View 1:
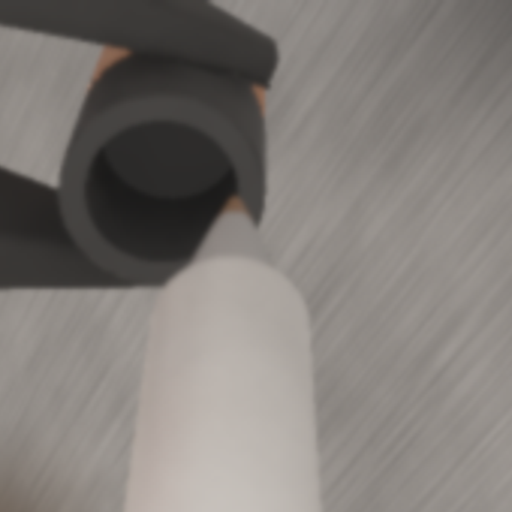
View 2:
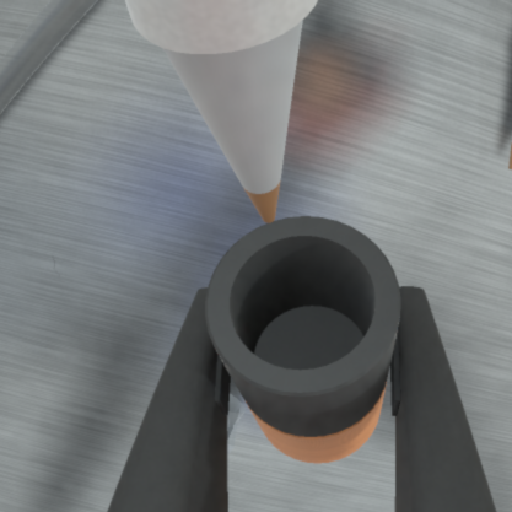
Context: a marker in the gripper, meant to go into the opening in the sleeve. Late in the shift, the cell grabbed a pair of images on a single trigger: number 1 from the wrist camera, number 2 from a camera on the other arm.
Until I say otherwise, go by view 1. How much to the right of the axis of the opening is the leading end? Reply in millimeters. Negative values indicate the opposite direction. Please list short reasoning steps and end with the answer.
Leading end at [235, 203], opening at [161, 192]
Gap along the axis ≈ 7.0 mm
Pushed straight in, it lands at [236, 184]
Its miss has a component of 73.5 px right
Scale that way ≈ 7.93 px/mm
Offset = 73.5 / 7.93 = 9.3 mm
=> 9.3

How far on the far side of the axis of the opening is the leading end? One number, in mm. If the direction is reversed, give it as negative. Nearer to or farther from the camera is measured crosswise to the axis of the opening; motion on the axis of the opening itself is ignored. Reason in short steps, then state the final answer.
View 1: leading end at [235, 203], opening at [161, 192]
View 2: leading end at [268, 217], opening at [301, 299]
Let g be the gap along the axis, d the offset away from view 1's camera, and s the offset to the right in view 1
s ≈ 9.3 mm
In view 1 it looks -0.1 mm out along the axis: 0.34 g + 0.94 d - 0.06 s = -0.1
In view 2 it looks 11.2 mm out along the axis: 0.41 g + 0.06 d + 0.91 s = 11.2
Solving: g = 7.0 mm, d = -2.0 mm
=> -2.0

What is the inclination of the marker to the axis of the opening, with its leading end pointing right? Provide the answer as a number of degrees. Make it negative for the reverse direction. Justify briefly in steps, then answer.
Leading end at [235, 203]
50 mm back along its center line: [227, 382]
If it were straight, that would be at [227, 382]
The difference has a component of 0.0 px right
At about 10.53 px/mm, that's 0.0 / 10.53 = 0.0 mm
Its back end leans asin(0.0 / 50) = 0° that way
=> 0
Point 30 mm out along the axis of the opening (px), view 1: [146, 283]
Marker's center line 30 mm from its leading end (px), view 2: [236, 51]
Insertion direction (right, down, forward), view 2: [0.00, 0.36, 0.93]
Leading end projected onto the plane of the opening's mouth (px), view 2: [274, 243]
